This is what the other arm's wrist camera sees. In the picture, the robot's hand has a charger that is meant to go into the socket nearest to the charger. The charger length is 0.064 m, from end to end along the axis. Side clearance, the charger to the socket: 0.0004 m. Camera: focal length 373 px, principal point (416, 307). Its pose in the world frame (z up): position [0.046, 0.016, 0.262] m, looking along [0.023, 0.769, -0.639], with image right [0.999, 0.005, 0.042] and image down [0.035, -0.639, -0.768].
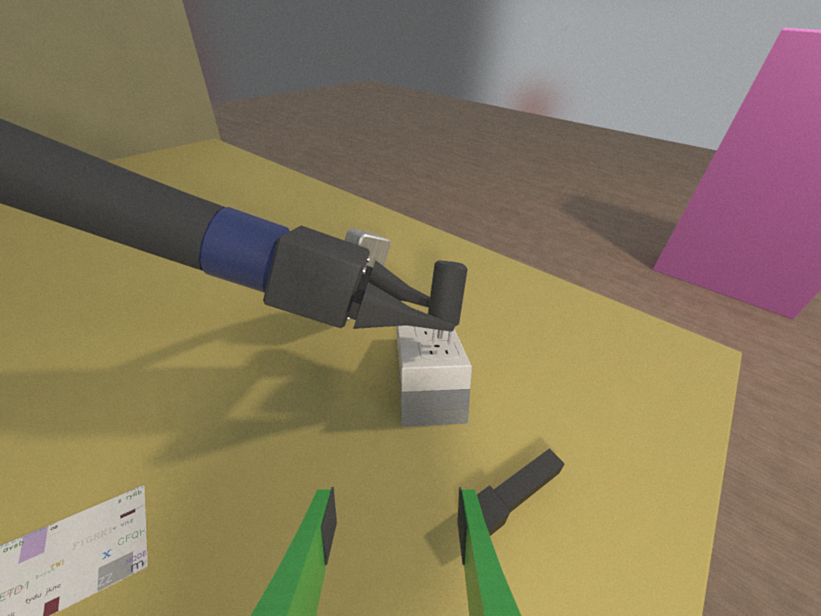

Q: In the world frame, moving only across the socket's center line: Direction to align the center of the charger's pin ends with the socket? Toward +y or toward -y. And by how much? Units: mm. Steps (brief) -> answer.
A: Move to the right ≈ -1.5 mm, along [1.00, -0.07, 0.05]
Move away from the viewer ≈ -0.3 mm, along [0.08, 0.94, -0.32]
y: -1.5 × -0.07 + -0.3 × 0.94 = -0.2 mm
So: 0.2 mm -y
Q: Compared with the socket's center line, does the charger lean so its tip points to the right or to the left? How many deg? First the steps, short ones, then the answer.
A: Tip at (440, 340)
50 mm back along its center line: (448, 280)
If it were straight, that would be at (442, 281)
The difference has a component of 6.4 px to the right
At about 1.29 px/mm, that's 6.4 / 1.29 = 5.0 mm
Its rear end leans asin(5.0 / 50) = 6° that way, so its tip points to the left
So: 6° left
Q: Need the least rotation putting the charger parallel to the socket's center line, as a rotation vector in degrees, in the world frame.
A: [7, -6, 2]
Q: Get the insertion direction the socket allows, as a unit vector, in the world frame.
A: [0.03, -0.32, -0.95]
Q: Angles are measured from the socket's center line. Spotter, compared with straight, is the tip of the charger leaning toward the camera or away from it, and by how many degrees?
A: Toward the camera, 8°
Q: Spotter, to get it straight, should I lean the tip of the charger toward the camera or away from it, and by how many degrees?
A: Away from the camera, 8°
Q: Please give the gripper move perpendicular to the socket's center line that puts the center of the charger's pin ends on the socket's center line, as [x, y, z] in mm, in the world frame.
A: [-1.5, -0.2, 0.0]
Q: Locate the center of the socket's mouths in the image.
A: (438, 349)
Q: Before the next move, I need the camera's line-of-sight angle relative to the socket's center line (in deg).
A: 63
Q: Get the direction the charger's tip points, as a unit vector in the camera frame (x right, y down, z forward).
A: [-0.12, 0.97, 0.23]
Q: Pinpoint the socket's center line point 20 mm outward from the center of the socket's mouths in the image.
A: (438, 327)
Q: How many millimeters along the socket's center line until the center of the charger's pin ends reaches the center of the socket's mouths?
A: 7.8 mm
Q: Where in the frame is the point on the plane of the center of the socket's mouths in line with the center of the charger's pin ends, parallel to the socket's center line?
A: (439, 349)
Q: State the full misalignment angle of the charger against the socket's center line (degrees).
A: 10
